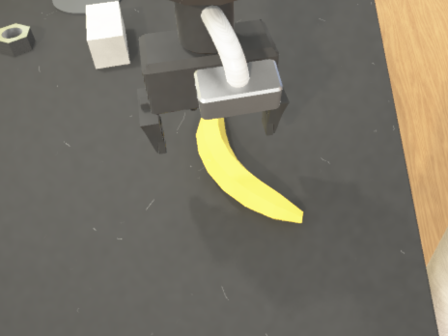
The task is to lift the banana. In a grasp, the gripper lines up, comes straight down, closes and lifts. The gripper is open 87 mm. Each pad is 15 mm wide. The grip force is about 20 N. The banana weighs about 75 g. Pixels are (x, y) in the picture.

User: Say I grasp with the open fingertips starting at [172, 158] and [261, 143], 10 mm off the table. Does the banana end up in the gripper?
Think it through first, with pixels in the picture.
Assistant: Way in: clear.
The fingers overlap it by 16 mm from their tips.
Width at the pads: 31 mm
Once gripped, the pads press on it about 5° from head-on.
Weight: about 75 g
Center of mass: [230, 163], 23 mm horizontally from the middle of where it's gripped
The pads can hold that.
Answer: Yes.
